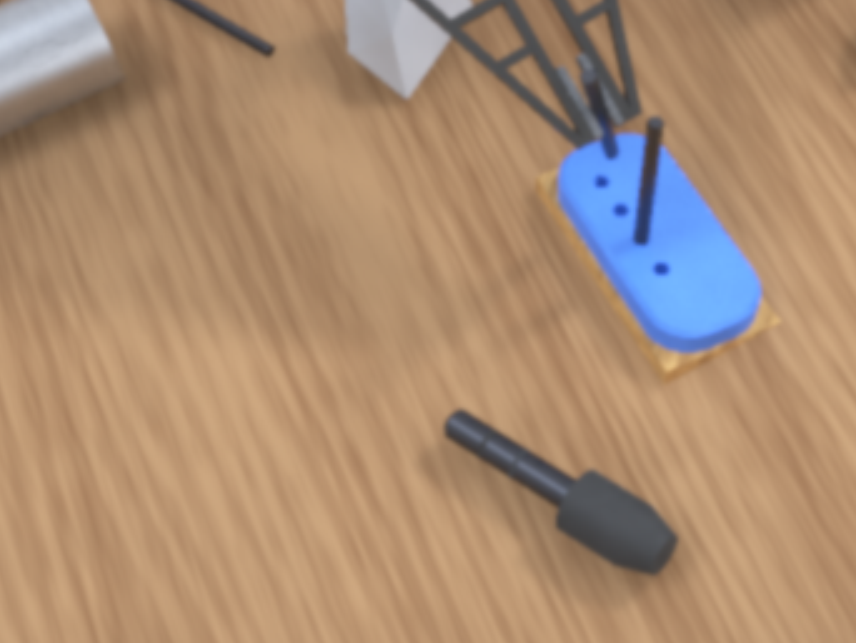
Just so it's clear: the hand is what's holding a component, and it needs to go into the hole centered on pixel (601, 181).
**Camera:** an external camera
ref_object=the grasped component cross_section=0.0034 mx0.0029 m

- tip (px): (611, 153)
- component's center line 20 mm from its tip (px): (600, 116)
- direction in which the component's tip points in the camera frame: [0.06, 0.34, 0.94]
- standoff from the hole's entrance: 12.6 mm
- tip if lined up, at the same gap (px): (605, 141)
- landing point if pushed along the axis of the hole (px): (607, 193)
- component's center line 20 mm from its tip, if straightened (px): (618, 85)

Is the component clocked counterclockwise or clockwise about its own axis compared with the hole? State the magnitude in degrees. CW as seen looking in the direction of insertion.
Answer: Hard to tell from this view: probably between 11° clockwise and 36° counterclockwise. A closer look or another angle would help.

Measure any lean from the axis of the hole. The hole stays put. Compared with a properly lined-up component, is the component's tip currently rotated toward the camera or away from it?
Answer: The tip is rotated 20° away from the camera.

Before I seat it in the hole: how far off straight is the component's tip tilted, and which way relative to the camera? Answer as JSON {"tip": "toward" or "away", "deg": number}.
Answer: {"tip": "away", "deg": 20}

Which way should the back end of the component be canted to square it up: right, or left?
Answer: It should be canted right.

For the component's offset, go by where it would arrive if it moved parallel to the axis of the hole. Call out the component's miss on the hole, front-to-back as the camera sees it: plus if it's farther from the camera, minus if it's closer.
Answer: -2.8 mm

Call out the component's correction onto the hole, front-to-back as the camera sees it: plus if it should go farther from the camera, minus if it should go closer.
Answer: +2.8 mm
